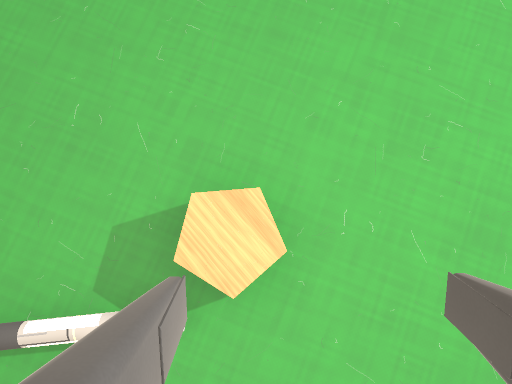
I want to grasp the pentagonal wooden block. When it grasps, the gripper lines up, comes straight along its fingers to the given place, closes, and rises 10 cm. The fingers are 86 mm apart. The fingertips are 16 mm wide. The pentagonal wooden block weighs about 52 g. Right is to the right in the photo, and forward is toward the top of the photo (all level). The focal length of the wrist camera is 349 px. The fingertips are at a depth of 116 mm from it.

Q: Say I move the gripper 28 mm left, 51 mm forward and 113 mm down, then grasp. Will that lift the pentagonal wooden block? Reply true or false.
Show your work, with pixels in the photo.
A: Open fingertips: [180, 198] and [307, 196]
Their height above the table: 9 mm
Way in: clear.
The fingers overlap it by 23 mm from their tips.
Width at the pads: 52 mm
Once gripped, the pads press on it about 20° from head-on.
Weight: about 52 g
Center of mass: [230, 238]
The pads can hold that.
Answer: true

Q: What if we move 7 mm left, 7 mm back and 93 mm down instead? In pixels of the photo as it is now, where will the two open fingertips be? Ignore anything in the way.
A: [205, 290] and [351, 289]

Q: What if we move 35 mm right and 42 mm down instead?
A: [283, 285] and [474, 283]
